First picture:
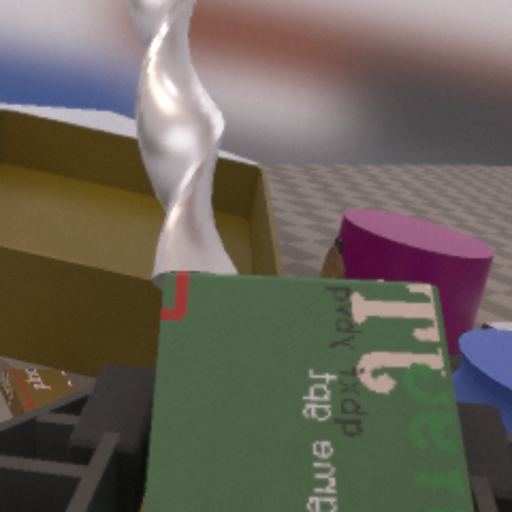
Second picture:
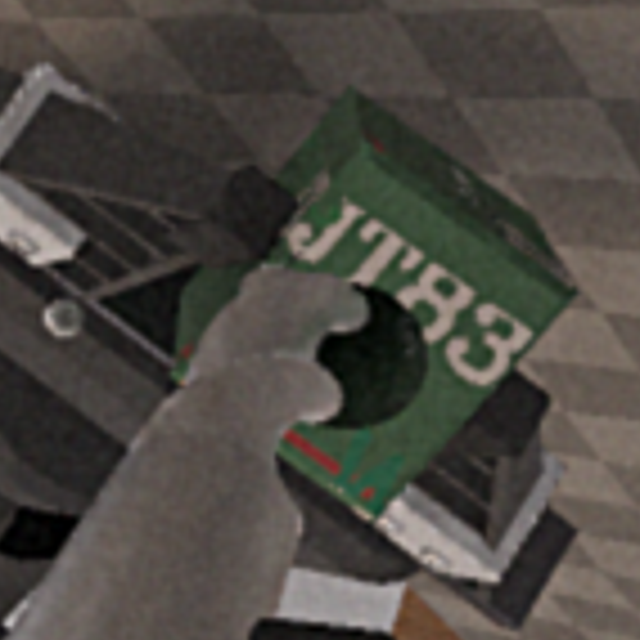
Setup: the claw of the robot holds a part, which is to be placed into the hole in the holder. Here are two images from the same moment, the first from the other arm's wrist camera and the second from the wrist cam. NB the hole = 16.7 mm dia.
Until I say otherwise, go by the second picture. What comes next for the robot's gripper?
Tilt the part's tail end 6° right and 6° farther from the camera, pivoting on its leading end. Move the part 4 mm right and 10 mm farther from the camera. Then guide it straight in.
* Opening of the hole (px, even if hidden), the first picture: [281, 340]
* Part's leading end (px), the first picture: [200, 285]
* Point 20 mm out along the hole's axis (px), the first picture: [278, 200]
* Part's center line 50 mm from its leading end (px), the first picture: [167, 23]
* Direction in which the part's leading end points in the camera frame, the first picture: [0.10, 0.74, -0.66]
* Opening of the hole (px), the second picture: [347, 356]
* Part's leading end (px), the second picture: [303, 299]
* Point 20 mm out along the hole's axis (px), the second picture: [358, 424]
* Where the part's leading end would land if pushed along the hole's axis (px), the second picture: [301, 272]
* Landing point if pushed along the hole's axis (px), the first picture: [196, 356]
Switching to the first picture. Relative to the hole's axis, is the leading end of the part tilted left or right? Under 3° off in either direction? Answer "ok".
Right
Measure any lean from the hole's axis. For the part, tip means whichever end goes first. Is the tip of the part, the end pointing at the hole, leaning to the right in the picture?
Yes
